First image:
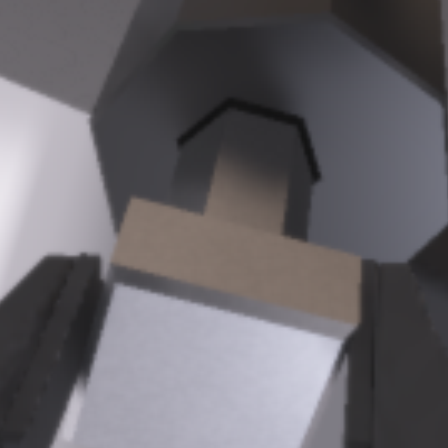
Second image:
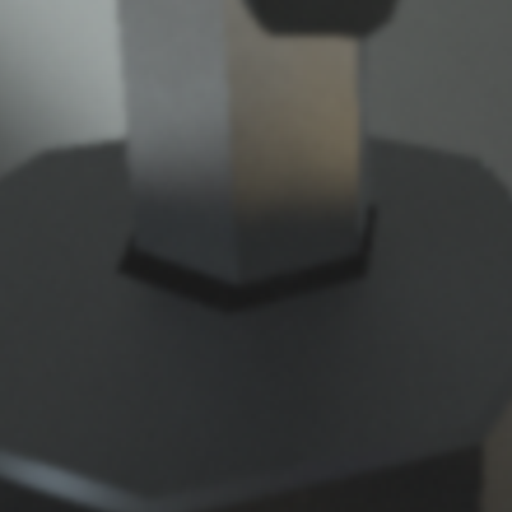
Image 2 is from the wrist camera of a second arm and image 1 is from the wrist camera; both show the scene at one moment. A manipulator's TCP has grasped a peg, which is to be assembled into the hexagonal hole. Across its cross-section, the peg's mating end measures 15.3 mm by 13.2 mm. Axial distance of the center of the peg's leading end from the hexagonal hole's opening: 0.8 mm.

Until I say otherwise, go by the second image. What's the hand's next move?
It's lined up and straight, so slide it straight in.
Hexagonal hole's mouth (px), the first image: (249, 159)
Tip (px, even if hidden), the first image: (248, 161)
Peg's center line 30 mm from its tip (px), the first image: (204, 383)
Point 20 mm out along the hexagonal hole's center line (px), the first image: (223, 292)
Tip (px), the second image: (257, 225)
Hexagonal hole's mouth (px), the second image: (251, 238)
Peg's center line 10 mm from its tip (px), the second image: (250, 76)
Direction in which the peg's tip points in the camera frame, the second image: [-0.01, 0.92, 0.38]
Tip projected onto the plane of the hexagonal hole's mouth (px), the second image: (258, 237)
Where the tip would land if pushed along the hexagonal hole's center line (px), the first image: (249, 156)
